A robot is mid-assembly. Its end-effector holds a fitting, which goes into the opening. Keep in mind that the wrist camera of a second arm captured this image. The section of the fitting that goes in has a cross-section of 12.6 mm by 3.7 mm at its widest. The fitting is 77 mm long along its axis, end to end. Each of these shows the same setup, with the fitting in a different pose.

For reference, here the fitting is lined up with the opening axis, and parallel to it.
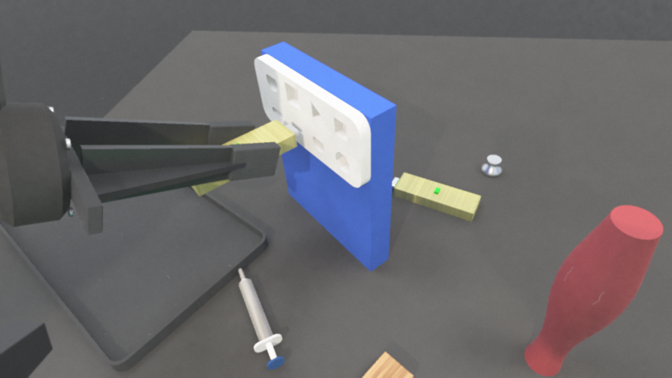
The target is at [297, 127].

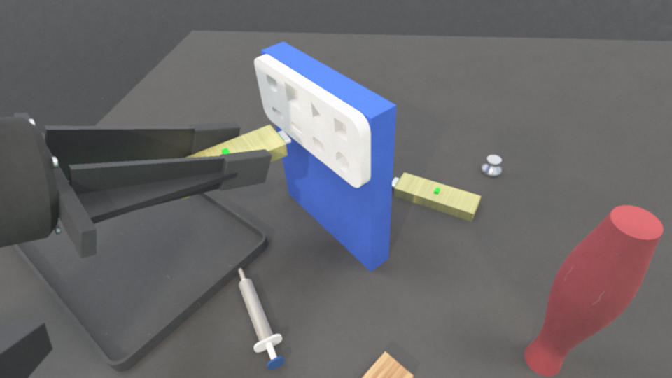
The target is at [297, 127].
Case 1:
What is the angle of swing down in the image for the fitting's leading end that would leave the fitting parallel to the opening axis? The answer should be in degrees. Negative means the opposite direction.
-4
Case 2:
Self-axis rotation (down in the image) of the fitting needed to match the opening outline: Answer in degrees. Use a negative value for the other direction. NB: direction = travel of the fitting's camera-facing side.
-4
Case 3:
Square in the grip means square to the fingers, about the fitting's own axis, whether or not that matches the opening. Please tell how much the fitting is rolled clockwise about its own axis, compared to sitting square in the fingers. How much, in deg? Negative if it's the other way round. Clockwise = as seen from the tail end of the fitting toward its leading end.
0
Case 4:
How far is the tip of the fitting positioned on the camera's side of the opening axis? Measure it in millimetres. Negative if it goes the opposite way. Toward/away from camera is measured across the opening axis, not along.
3.5
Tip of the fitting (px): [286, 136]
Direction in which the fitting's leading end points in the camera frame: [0.84, -0.40, 0.35]

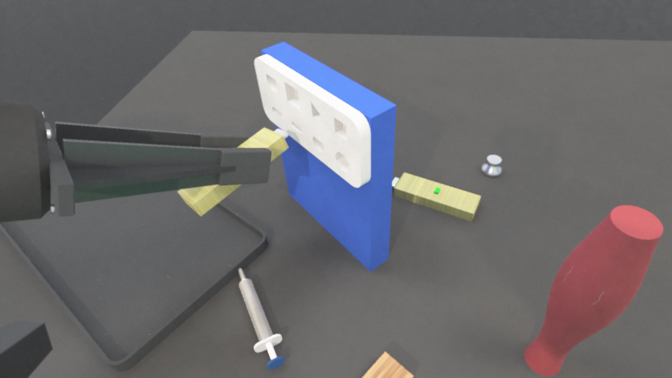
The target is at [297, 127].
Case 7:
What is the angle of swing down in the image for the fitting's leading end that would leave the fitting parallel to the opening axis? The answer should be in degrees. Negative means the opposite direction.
10
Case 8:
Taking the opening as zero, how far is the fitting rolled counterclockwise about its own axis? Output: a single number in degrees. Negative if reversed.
12
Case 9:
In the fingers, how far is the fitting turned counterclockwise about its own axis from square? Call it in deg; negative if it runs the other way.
0
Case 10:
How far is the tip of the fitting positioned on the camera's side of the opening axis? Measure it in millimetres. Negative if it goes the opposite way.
-1.8
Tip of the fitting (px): [283, 132]
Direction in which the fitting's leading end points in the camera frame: [0.70, -0.62, 0.36]

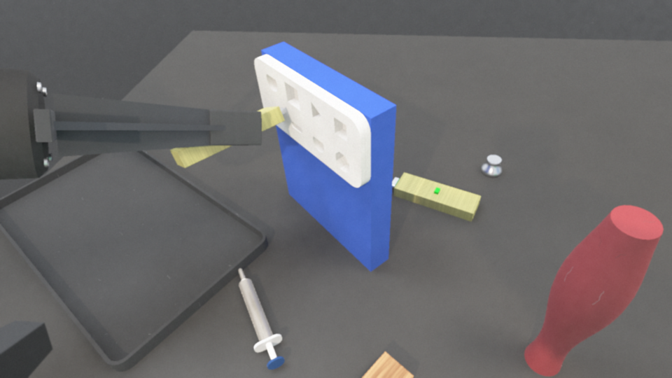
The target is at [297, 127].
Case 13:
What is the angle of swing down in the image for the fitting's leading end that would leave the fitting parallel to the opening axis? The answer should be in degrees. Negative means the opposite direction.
0
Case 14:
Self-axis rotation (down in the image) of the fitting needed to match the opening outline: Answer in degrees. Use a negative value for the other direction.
27
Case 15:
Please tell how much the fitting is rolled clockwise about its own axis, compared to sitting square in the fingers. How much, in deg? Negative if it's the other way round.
0
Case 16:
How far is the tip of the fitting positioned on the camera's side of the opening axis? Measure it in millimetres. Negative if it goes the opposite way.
-6.5
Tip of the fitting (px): [282, 110]
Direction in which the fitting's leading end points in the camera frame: [0.78, -0.46, 0.41]

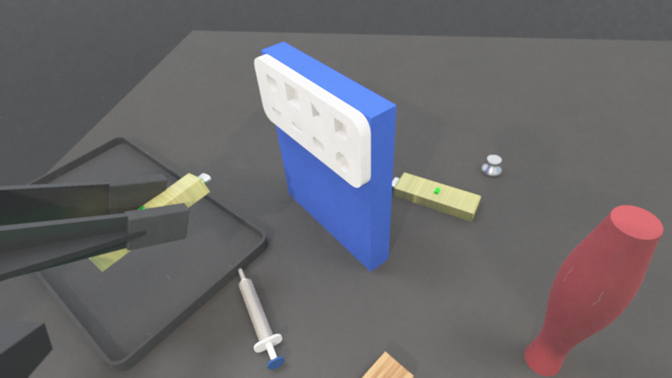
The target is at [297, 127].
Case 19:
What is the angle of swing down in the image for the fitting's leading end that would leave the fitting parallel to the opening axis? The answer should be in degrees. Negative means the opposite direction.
10
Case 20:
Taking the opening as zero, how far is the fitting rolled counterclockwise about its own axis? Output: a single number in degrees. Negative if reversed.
23
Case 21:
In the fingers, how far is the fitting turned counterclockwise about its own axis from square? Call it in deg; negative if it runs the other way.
23
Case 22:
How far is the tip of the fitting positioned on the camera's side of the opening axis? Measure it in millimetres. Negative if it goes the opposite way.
-4.1
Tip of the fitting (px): [207, 176]
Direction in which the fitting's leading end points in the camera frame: [0.70, -0.60, 0.39]

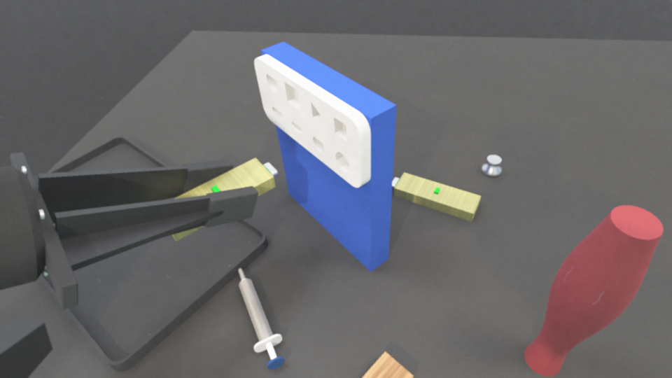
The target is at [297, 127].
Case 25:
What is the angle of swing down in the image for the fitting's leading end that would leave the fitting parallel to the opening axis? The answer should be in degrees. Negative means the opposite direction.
0
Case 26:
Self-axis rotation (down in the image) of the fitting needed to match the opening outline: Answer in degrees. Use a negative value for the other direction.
-5
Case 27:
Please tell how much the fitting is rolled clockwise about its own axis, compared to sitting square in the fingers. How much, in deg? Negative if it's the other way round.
0
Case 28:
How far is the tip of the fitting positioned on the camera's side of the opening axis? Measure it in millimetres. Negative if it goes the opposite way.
-10.1
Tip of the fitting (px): [273, 168]
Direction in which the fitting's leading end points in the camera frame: [0.78, -0.46, 0.41]

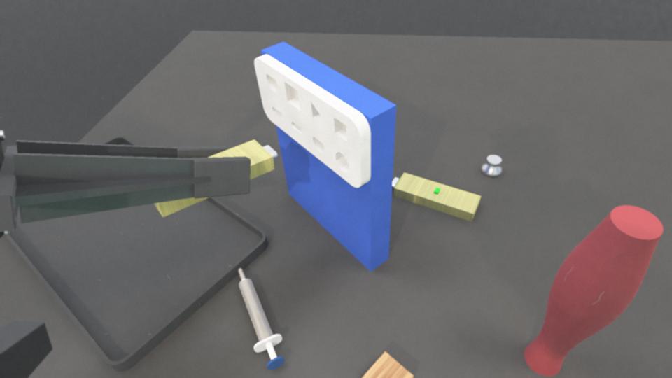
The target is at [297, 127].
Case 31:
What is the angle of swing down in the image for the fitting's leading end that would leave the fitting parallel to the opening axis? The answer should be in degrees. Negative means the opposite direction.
-4
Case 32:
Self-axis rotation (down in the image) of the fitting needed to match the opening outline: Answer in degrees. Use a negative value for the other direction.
0
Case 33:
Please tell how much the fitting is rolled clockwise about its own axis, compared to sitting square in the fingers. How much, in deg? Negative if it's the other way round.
19
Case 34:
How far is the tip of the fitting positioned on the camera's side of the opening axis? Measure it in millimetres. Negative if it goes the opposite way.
7.4
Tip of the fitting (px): [272, 150]
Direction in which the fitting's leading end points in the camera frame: [0.79, -0.39, 0.48]
